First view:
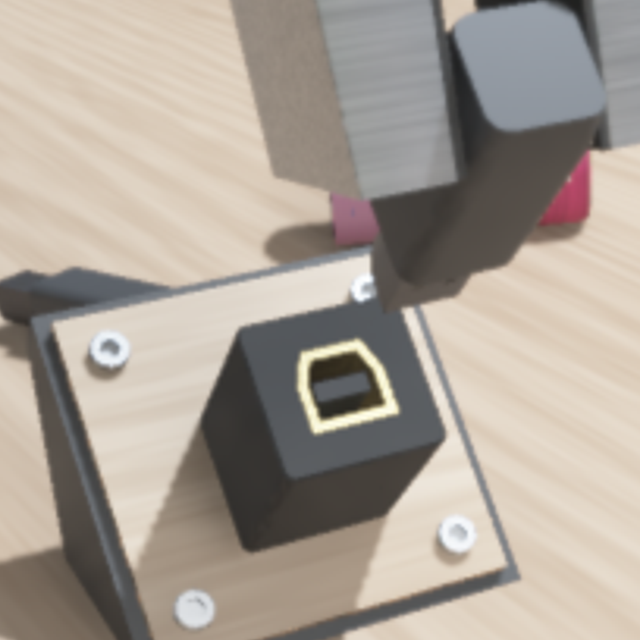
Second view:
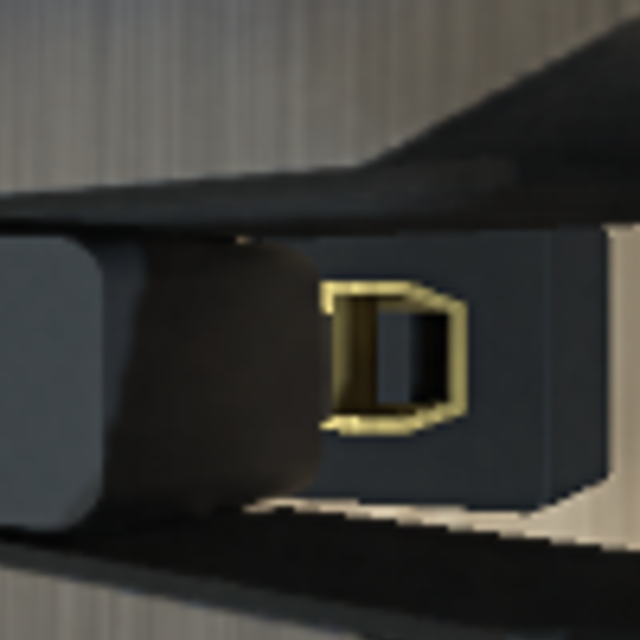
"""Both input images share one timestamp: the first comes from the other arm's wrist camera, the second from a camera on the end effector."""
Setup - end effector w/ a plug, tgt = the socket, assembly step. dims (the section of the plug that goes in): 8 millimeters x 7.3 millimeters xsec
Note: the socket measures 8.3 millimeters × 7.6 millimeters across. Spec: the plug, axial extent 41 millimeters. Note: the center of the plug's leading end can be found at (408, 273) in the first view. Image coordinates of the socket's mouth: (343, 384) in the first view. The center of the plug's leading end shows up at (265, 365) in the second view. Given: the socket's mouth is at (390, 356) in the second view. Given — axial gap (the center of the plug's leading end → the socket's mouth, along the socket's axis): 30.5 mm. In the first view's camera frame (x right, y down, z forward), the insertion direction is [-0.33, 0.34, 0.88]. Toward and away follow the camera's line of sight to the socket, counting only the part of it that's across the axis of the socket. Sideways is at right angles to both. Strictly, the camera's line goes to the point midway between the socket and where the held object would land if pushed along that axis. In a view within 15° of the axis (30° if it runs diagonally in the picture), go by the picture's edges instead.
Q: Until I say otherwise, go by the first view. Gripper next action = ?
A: It's lined up and straight, so push it straight in.
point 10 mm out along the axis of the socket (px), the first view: (362, 351)
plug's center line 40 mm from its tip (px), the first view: (527, 70)
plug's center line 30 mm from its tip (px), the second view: (68, 374)
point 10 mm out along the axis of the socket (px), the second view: (354, 358)
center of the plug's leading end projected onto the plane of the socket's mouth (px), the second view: (392, 357)
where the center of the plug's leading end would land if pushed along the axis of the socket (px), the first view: (343, 383)
